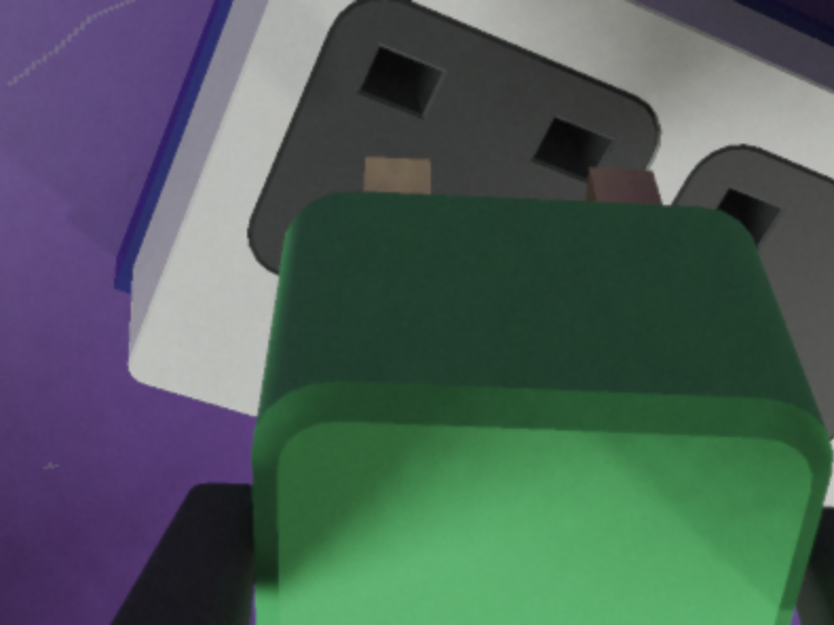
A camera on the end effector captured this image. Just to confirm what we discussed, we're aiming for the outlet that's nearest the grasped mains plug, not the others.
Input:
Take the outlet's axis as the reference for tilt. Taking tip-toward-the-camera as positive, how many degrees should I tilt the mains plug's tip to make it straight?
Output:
3 degrees
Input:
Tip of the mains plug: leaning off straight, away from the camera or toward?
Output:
Away
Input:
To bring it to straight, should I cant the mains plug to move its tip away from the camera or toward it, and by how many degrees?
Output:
Tip toward the camera, 3°
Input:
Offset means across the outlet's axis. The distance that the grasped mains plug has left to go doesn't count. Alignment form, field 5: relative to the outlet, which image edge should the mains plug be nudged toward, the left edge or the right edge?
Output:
Left edge
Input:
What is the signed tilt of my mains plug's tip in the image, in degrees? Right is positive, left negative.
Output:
7°
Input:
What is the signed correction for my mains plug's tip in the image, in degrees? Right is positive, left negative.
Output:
-7°
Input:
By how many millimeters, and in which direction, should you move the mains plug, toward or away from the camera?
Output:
2.2 mm away from the camera
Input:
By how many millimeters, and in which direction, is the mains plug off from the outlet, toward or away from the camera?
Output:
2.2 mm toward the camera
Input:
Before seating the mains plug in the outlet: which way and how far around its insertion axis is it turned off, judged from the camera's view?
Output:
counterclockwise 22°
